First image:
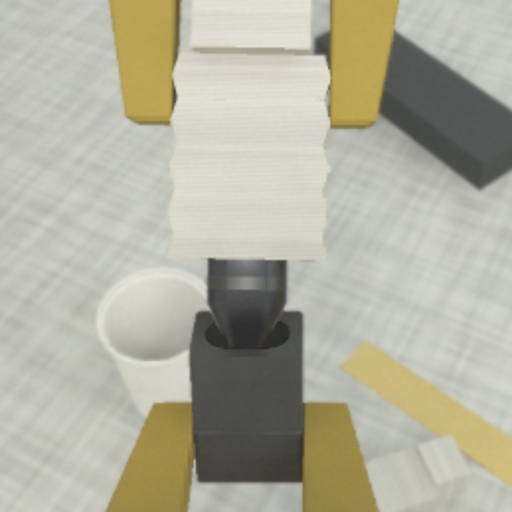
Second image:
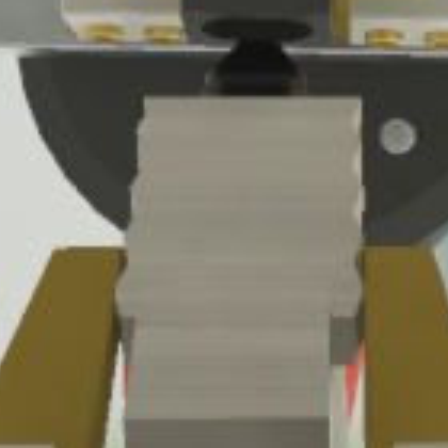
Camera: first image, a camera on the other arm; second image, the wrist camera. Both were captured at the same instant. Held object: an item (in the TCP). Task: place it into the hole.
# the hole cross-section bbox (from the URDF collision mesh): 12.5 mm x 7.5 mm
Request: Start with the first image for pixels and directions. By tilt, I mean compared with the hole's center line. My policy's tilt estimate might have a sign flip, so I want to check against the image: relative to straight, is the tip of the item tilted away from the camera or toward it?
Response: The tip is tilted toward the camera.
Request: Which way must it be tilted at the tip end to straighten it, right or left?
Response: right
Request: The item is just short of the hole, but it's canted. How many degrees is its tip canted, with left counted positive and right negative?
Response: +4°
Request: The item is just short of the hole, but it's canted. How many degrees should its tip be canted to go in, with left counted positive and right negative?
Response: -4°
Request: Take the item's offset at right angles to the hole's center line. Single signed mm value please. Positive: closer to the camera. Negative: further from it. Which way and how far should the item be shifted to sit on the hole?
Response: -4.3
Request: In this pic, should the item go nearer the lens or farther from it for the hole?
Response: Farther
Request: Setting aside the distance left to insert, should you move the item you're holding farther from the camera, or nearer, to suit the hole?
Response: Farther
